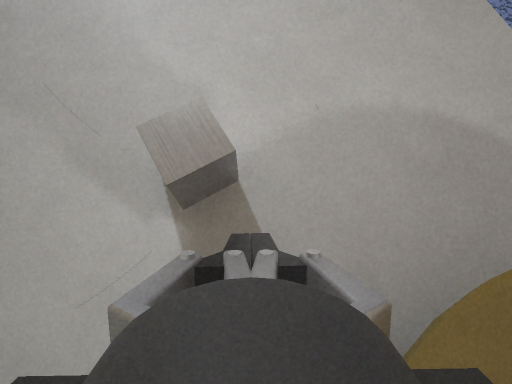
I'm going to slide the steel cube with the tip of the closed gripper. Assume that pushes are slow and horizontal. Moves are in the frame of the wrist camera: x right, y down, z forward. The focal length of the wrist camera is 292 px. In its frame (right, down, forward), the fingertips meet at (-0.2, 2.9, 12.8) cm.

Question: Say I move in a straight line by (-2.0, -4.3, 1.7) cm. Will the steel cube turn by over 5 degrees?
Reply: Yes

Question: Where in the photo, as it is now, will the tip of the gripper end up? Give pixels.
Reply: (211, 162)

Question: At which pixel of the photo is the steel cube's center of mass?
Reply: (191, 156)

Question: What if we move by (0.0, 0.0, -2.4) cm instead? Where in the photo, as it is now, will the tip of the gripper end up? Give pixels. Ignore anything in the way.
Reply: (249, 272)

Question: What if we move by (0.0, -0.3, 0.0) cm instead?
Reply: (250, 250)
